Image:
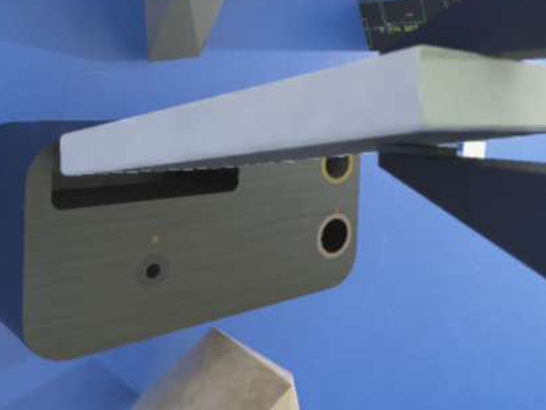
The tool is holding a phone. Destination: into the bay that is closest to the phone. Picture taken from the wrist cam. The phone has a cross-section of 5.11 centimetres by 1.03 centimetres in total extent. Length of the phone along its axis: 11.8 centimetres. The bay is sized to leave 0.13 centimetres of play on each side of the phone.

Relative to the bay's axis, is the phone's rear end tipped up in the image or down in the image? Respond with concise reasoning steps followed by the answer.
Leading end at (160, 152)
50 mm back along its center line: (267, 135)
If it were straight, that would be at (265, 175)
The difference has a component of 39.1 px up in the image
At about 4.5 px/mm, that's 39.1 / 4.5 = 8.7 mm
Its rear end leans asin(8.7 / 50) = 10° that way, so its leading end points down in the image
So: up
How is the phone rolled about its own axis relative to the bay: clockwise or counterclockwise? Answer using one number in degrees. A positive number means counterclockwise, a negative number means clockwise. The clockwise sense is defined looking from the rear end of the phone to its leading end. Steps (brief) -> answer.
Across its leading end, its midline runs from (160, 133) to (161, 170)
Matched to the bay, that would run from (159, 133) to (161, 170)
So it's rolled about 1° clockwise
So: -1
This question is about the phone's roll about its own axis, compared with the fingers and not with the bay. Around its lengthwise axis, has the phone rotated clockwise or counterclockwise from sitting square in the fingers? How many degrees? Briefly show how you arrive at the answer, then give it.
Across its leading end, its midline runs from (160, 133) to (161, 170)
Square in the fingers, that would run from (159, 133) to (161, 170)
So it's rolled about 1° clockwise
So: 1° clockwise
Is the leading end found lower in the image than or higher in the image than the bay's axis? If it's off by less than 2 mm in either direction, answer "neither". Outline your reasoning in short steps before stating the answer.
Leading end at (160, 152), bay at (156, 177)
Gap along the axis ≈ 4.8 mm
Pushed straight in, it lands at (152, 150)
Its miss has a component of 25.7 px up in the image
Scale that way ≈ 3.6 px/mm
Offset = 25.7 / 3.6 = 7.1 mm
So: higher
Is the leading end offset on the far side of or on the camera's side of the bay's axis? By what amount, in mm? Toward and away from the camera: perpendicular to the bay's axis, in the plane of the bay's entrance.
3.4 mm to the camera's side
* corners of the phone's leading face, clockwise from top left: (59, 133), (240, 133), (242, 166), (60, 175)
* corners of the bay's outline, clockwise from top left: (52, 160), (239, 150), (238, 191), (50, 211)
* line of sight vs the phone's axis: 27°
